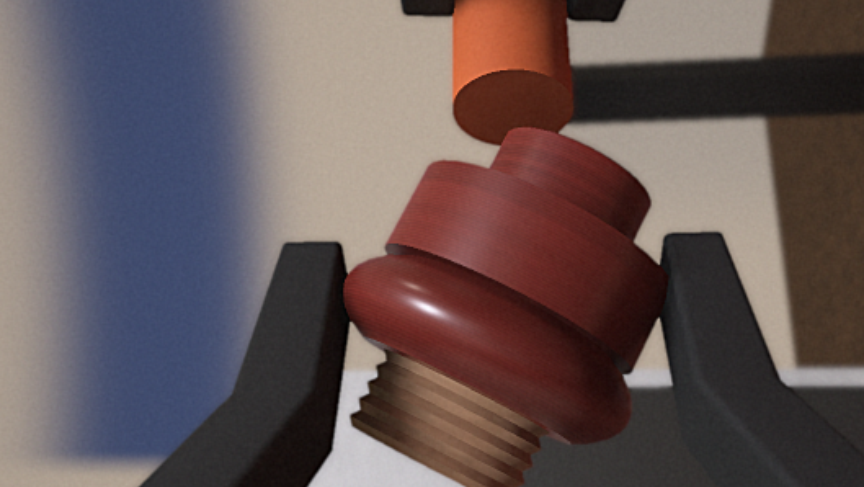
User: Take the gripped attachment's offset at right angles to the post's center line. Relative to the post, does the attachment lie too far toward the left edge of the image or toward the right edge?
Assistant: It lies too far toward the right edge.

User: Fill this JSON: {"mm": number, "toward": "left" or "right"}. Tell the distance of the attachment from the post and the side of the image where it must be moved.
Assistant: {"mm": 8.7, "toward": "left"}

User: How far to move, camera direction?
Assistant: 1.0 mm away from the camera.

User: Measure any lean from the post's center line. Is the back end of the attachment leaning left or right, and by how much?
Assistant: Left, 29°

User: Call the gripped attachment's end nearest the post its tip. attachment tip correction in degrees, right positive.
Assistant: -29

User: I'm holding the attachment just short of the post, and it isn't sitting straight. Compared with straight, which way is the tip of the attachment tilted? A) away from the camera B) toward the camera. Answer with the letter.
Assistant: B

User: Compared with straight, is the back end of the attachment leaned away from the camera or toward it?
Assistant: Away from the camera
